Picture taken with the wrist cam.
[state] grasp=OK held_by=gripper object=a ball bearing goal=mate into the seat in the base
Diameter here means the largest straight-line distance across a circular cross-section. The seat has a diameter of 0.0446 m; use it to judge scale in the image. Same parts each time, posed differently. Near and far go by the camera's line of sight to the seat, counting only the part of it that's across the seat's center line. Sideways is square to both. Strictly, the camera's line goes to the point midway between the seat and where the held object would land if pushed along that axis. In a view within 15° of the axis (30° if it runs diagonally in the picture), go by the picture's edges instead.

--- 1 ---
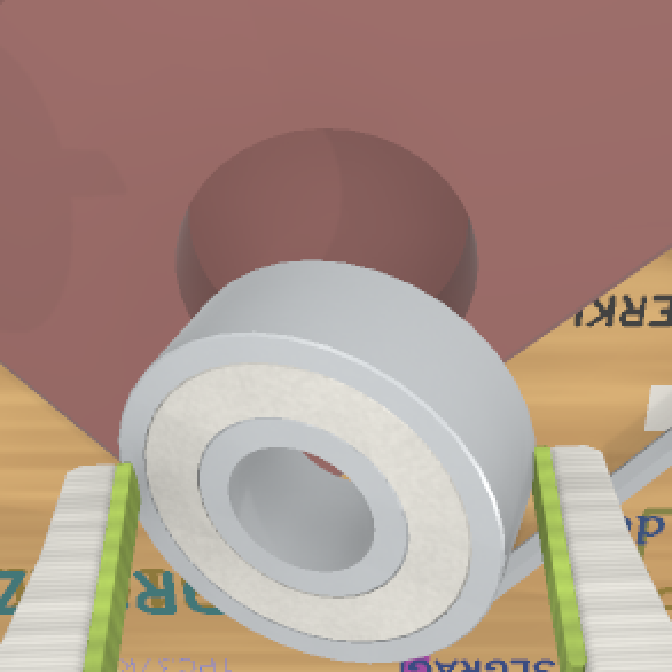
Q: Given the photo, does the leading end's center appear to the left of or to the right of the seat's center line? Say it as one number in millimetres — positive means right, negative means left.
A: 3.4
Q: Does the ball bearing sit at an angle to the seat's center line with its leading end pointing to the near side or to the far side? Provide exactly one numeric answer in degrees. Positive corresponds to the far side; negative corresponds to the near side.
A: -2
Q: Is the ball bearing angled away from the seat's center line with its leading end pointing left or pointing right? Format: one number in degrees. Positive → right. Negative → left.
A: 20
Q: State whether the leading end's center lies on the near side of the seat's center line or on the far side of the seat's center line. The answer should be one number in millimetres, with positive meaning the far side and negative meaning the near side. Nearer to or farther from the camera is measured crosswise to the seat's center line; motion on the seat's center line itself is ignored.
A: 0.7
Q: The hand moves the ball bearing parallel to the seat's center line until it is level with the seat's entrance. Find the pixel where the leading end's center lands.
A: (349, 274)

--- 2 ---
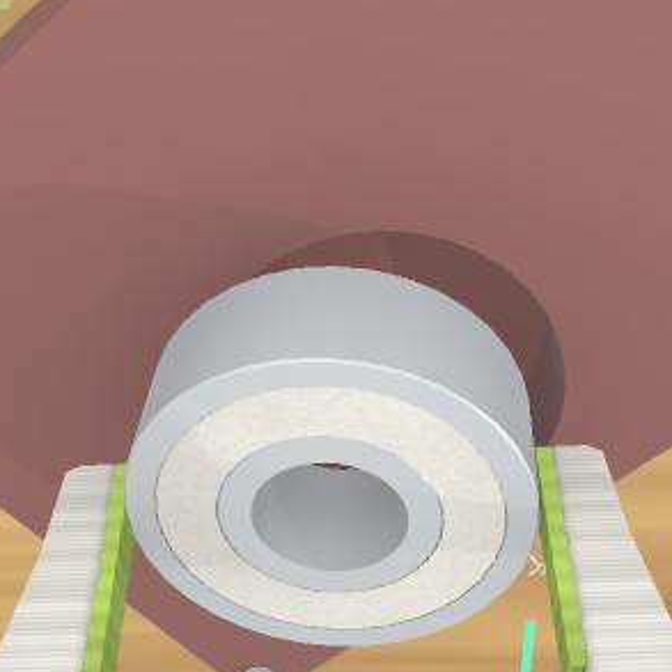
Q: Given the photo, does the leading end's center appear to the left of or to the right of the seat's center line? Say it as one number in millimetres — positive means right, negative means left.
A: -5.1
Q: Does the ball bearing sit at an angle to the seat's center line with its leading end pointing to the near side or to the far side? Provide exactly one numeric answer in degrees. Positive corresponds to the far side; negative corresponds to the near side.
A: -7
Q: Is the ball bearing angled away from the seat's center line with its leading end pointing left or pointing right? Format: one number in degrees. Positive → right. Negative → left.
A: 4
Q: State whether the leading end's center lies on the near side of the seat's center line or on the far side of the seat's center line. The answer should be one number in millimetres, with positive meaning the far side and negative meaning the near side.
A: 0.1
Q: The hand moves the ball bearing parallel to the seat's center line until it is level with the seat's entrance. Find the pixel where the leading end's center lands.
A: (339, 395)

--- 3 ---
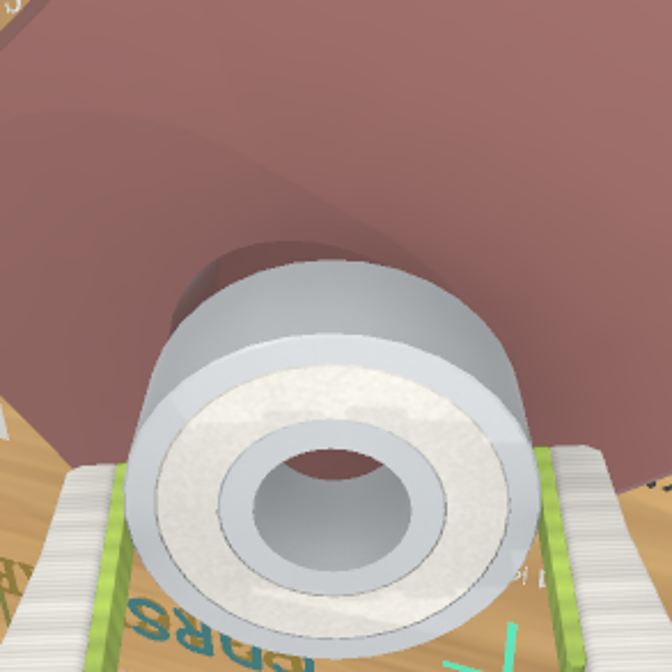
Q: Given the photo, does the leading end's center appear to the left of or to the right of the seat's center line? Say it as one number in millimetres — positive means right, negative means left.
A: 3.0
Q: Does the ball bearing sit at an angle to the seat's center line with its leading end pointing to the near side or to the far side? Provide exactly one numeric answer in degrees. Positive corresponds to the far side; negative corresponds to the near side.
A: 12
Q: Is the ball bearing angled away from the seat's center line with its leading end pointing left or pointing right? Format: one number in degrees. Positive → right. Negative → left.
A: -15
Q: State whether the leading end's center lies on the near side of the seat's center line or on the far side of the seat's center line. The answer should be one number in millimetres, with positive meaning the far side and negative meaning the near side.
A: -5.4
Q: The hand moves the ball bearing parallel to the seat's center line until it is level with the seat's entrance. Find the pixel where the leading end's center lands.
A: (360, 373)

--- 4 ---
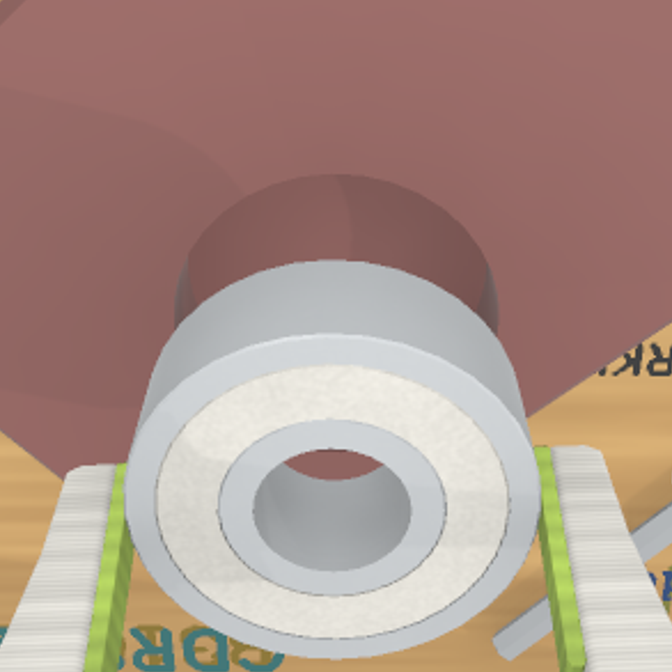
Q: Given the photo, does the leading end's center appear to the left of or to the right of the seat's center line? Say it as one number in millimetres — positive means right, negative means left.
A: 0.0
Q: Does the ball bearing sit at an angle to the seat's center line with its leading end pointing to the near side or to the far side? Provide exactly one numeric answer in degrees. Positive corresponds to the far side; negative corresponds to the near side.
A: 0
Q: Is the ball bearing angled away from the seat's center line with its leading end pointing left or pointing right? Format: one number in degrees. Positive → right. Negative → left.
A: 0
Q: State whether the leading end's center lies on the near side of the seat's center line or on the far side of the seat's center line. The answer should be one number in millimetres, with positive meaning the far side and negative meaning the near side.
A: 0.0
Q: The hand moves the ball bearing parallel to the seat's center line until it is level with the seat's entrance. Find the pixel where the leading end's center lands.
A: (336, 322)

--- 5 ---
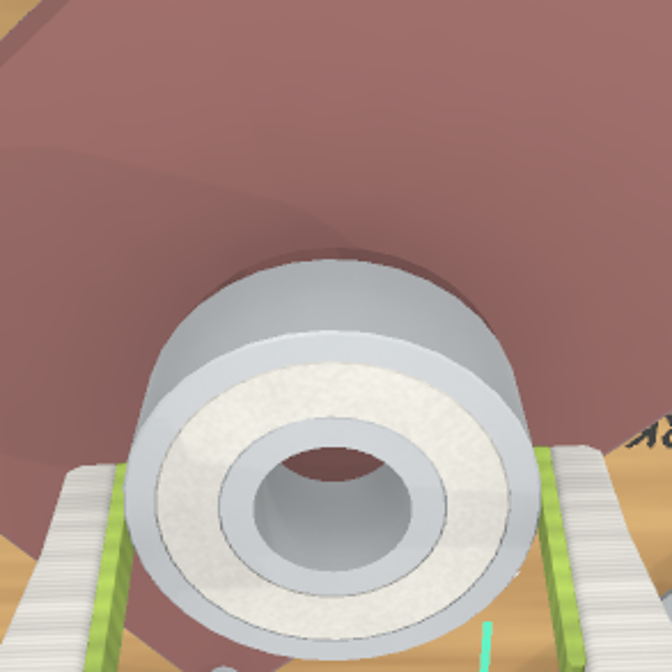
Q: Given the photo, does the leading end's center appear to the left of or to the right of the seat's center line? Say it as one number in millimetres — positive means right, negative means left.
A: -0.3
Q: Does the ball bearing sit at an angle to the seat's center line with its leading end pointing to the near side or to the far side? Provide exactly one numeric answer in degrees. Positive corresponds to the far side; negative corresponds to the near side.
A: 0
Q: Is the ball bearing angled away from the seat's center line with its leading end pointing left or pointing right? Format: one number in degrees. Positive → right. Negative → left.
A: 0
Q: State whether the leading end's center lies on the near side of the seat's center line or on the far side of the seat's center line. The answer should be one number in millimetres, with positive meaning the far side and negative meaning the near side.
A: -3.8
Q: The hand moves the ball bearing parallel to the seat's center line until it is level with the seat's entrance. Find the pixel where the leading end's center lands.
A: (333, 377)

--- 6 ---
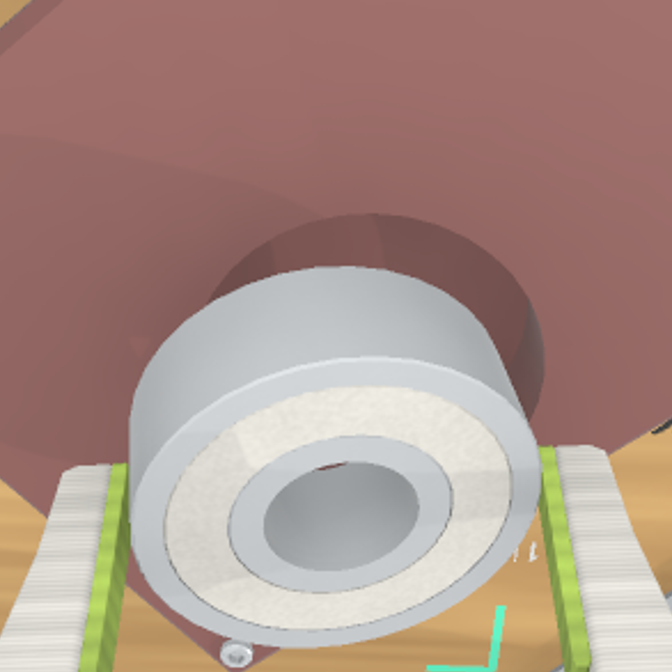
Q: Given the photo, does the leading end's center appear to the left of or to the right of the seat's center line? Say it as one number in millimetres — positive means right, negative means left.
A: -5.7
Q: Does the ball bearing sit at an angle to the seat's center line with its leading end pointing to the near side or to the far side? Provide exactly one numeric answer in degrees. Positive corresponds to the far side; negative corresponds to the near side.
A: -8
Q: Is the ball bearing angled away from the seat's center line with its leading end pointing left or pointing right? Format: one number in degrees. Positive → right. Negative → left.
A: -10
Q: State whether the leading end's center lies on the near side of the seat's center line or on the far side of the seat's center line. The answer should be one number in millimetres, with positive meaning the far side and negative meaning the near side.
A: -0.3
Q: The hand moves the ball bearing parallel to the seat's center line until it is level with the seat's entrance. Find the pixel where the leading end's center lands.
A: (323, 370)

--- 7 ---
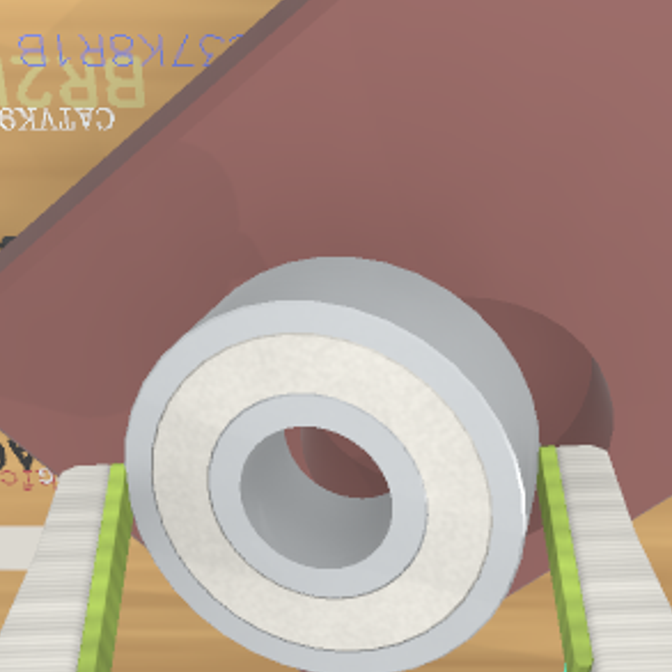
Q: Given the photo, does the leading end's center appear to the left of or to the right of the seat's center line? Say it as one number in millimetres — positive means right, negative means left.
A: -13.6
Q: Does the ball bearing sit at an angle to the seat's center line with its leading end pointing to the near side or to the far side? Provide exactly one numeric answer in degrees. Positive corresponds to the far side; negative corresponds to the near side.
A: 11
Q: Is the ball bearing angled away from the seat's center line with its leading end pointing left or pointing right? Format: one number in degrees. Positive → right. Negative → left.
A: 14
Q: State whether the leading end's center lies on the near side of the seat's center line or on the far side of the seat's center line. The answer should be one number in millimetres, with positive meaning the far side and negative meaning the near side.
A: -16.9
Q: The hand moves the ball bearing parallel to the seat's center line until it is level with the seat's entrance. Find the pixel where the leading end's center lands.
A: (351, 338)

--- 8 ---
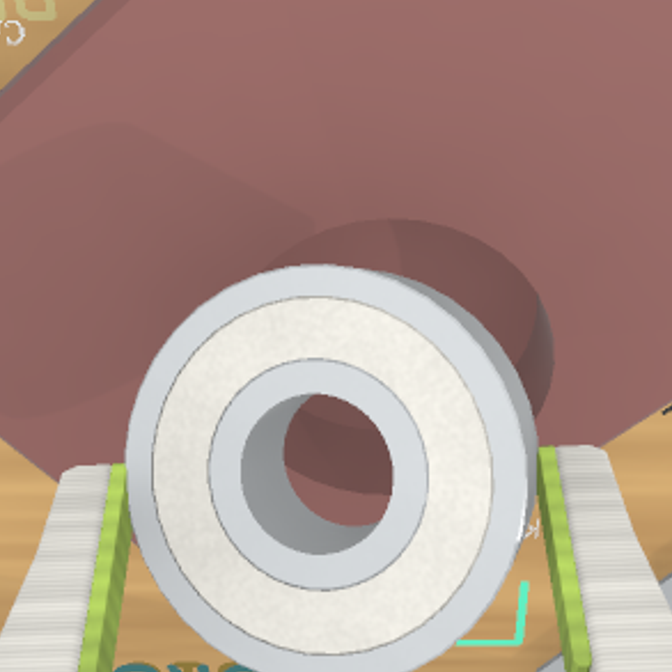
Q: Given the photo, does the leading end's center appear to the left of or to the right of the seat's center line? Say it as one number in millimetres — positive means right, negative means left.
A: -5.2
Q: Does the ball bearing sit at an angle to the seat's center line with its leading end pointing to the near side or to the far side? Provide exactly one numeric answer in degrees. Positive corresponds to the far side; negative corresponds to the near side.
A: 31
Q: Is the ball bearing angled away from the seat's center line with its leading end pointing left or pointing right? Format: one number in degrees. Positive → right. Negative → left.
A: 13
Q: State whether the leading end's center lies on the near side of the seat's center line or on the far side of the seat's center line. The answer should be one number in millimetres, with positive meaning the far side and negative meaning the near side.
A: -0.6
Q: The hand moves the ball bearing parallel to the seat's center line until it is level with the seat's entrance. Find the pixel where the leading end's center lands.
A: (350, 363)
